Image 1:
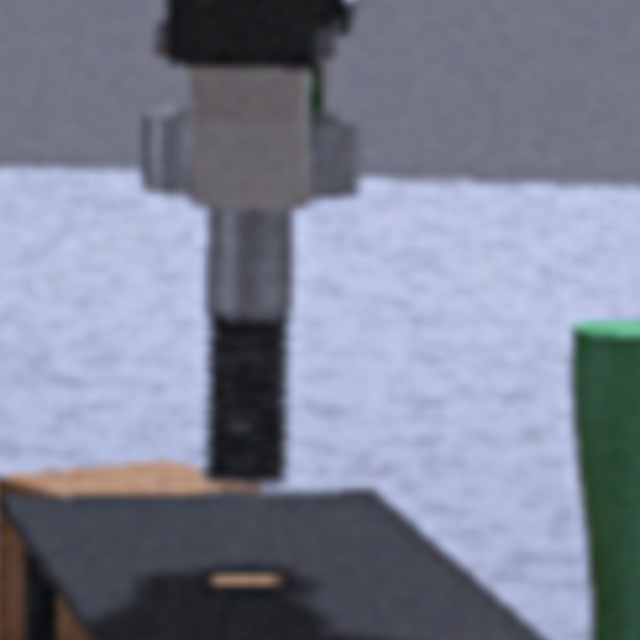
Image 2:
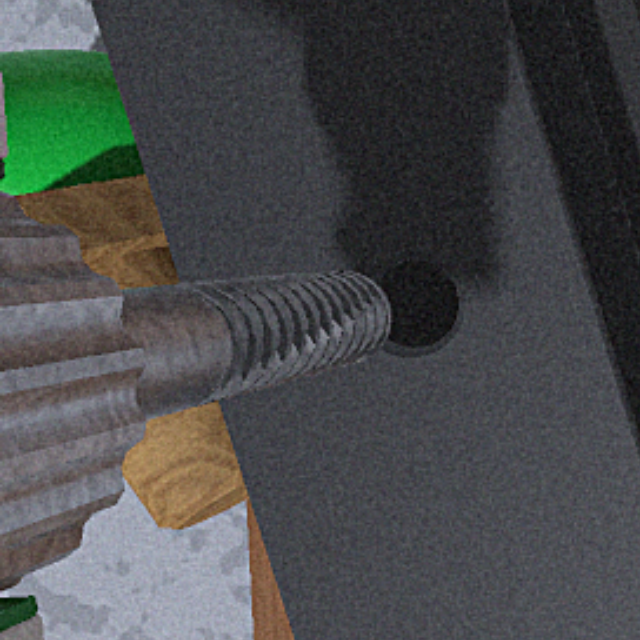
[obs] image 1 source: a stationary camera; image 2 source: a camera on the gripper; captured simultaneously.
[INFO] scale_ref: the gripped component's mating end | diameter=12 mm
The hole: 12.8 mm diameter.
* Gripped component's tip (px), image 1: (245, 479)
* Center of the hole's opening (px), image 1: (244, 572)
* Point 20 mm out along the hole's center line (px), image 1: (246, 426)
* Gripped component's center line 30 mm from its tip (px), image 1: (249, 258)
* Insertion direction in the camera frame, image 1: [-0.03, 0.99, 0.14]
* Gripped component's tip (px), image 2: (347, 316)
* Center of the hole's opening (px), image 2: (410, 304)
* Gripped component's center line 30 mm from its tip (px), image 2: (82, 364)
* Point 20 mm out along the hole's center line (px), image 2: (301, 323)
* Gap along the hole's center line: 13 mm
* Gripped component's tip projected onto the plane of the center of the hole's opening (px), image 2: (410, 305)
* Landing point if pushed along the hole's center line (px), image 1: (244, 572)
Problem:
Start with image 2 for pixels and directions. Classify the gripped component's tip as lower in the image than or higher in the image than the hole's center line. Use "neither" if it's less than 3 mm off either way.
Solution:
neither
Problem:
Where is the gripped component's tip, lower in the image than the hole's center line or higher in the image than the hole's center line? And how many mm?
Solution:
0 mm
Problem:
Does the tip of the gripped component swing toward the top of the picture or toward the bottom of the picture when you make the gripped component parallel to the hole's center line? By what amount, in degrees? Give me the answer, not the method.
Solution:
0°
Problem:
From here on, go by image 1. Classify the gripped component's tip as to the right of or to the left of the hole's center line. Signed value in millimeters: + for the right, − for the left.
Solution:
0
